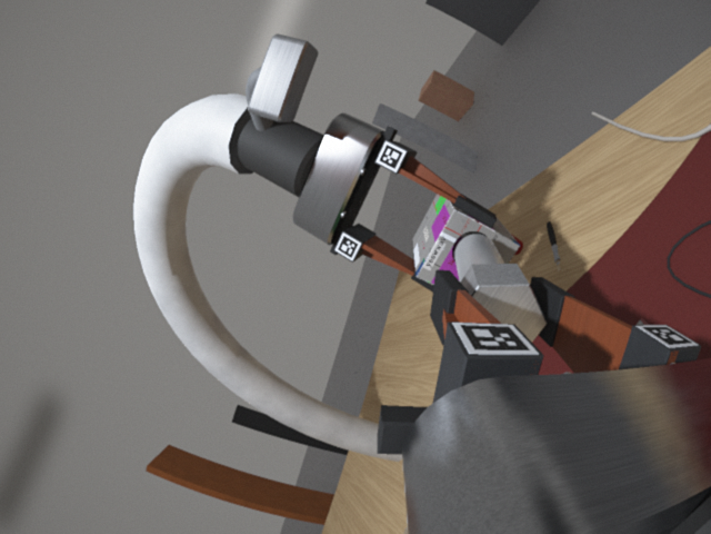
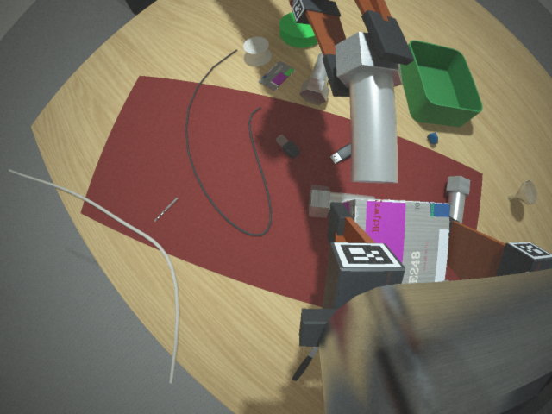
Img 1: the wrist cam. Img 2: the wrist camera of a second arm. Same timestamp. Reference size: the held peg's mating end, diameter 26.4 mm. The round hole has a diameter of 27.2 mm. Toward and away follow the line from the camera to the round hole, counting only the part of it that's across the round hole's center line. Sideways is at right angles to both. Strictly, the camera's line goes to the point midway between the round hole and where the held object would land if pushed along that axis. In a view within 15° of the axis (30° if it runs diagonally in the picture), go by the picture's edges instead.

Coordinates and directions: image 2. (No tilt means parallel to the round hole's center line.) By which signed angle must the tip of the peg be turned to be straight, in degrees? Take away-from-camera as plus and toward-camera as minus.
-5°

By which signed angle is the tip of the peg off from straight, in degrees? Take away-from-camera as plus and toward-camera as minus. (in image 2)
+5°

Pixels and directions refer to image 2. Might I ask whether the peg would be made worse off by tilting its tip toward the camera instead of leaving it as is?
No

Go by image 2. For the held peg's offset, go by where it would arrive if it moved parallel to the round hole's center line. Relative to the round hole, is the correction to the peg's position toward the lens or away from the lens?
Away from the lens

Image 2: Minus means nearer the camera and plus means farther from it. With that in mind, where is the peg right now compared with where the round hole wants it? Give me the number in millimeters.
-2 mm

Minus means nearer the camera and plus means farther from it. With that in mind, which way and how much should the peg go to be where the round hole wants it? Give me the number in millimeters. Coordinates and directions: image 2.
+2 mm

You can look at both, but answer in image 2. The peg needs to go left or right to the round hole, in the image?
Right
